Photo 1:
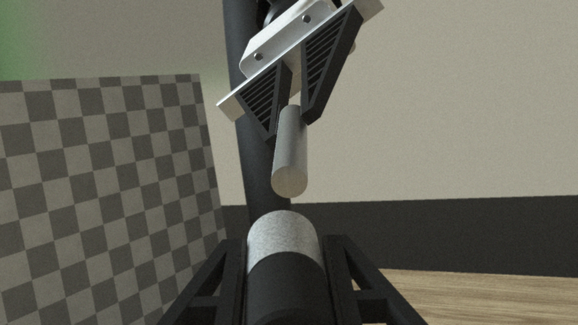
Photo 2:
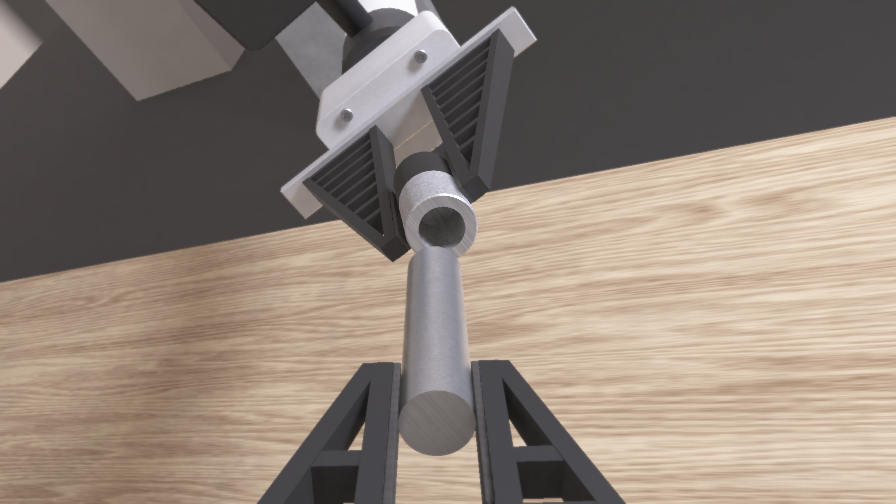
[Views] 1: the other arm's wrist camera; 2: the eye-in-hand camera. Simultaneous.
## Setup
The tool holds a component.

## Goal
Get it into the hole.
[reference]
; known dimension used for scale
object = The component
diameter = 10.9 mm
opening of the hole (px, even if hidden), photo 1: (282, 240)
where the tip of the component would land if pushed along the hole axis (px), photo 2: (420, 225)
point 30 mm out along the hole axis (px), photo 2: (461, 281)
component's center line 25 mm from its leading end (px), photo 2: (435, 328)
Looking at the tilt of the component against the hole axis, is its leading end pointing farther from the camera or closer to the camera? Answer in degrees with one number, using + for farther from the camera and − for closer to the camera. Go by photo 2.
2
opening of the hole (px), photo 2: (442, 229)
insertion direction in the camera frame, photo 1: [0.06, 0.36, -0.93]
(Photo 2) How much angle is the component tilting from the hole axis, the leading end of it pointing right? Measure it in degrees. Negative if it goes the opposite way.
6
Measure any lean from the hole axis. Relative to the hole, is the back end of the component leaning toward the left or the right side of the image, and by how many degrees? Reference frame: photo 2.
Toward the left side, 6 degrees
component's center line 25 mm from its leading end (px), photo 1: (291, 147)
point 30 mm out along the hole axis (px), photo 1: (277, 190)
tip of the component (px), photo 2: (434, 271)
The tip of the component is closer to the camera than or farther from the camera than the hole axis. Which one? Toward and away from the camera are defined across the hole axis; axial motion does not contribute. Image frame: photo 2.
closer
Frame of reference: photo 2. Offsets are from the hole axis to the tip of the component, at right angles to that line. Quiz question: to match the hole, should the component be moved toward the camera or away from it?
Away from it
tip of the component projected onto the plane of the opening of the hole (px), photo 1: (295, 225)
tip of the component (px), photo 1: (289, 182)
